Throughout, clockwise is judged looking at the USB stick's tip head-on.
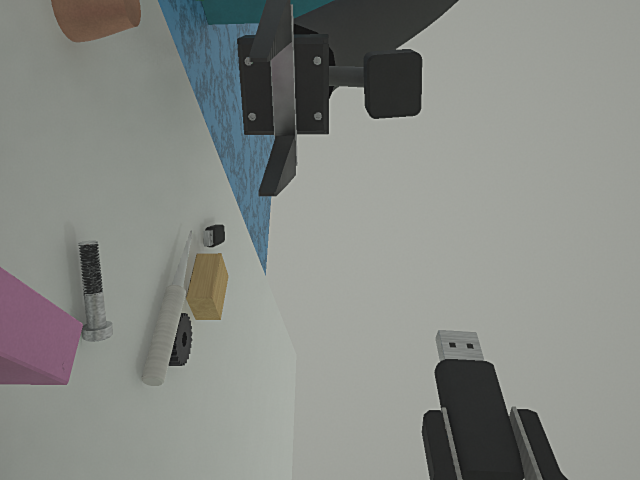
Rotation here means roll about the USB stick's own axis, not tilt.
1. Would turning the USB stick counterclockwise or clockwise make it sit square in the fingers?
Clockwise
